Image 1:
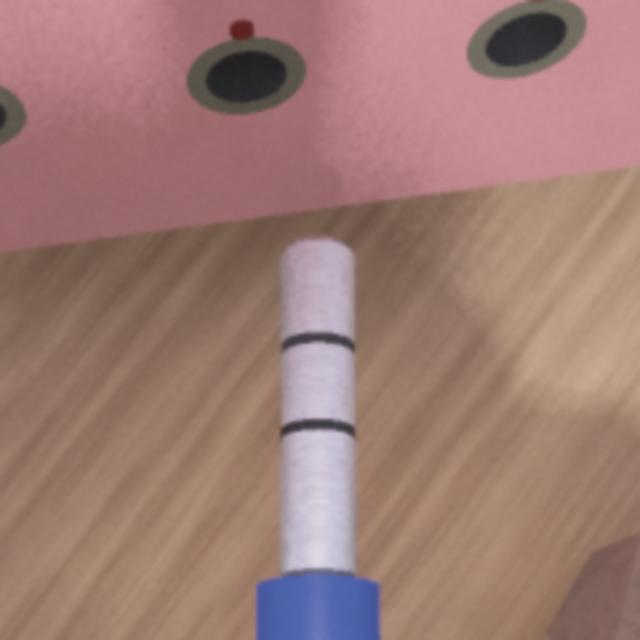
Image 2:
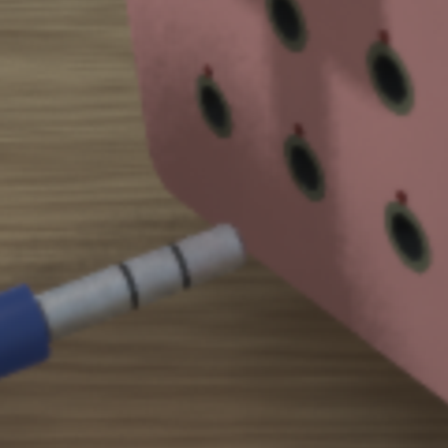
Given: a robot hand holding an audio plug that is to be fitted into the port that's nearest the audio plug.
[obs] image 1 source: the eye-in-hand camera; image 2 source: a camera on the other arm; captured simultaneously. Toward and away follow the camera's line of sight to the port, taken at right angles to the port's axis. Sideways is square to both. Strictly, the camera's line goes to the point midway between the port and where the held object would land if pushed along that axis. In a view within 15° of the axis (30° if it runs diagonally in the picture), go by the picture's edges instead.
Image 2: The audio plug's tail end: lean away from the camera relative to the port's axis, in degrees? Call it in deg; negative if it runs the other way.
6

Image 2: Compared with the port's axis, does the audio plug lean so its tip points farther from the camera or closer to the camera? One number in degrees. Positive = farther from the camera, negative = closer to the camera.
-6

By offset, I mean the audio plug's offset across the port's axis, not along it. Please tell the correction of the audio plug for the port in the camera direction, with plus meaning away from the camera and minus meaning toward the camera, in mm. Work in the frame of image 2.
+1.2 mm

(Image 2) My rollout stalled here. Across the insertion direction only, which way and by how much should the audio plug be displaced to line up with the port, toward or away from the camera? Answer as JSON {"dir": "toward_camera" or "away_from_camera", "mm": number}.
{"dir": "away_from_camera", "mm": 1.2}

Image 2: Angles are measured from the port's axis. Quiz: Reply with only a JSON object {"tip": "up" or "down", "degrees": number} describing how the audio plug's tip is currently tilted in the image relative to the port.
{"tip": "down", "degrees": 5}

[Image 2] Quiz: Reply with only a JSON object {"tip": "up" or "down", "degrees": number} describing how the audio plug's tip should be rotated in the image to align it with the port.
{"tip": "up", "degrees": 5}

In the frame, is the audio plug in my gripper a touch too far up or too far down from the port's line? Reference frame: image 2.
down

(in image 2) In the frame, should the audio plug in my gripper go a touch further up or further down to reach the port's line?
up
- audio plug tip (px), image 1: (318, 248)
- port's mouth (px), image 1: (246, 77)
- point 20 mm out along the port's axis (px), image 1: (278, 296)
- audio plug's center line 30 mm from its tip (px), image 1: (318, 586)
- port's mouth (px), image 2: (304, 168)
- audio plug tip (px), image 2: (239, 243)
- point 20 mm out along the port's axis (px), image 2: (186, 225)
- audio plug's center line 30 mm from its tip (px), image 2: (35, 321)
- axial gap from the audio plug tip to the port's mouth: 14.5 mm
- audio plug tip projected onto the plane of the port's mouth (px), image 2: (323, 200)
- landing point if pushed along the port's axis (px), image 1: (294, 96)

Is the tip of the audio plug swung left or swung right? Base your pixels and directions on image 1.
It's swung right.
